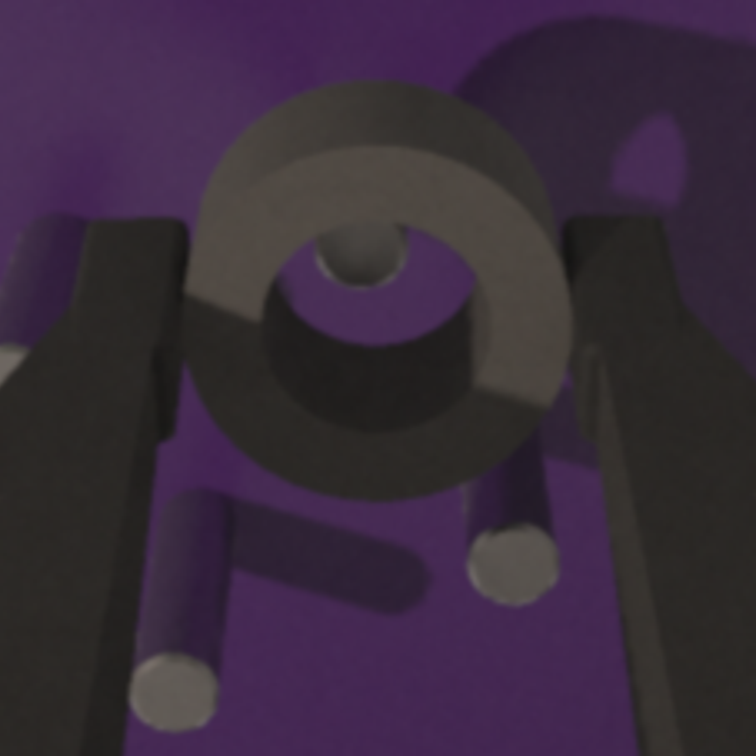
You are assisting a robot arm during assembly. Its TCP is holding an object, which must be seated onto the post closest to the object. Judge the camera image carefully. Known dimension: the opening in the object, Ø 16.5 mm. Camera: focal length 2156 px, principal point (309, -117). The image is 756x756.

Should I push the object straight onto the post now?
Yes. It's lined up and straight, so push it straight on.
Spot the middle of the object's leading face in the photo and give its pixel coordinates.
(375, 247)
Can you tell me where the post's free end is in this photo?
(361, 248)
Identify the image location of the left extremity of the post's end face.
(319, 248)
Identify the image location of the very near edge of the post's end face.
(361, 209)
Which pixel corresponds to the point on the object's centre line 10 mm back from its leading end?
(375, 305)
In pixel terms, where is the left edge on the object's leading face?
(195, 247)
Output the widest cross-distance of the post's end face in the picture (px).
84
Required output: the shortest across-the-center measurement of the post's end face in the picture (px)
77
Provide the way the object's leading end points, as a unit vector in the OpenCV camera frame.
[0.03, -0.26, 0.97]
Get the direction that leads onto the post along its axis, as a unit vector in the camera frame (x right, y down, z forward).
[0.03, -0.26, 0.97]
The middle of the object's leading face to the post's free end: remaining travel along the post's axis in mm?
0.2 mm
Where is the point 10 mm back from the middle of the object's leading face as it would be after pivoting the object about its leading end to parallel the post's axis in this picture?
(375, 305)
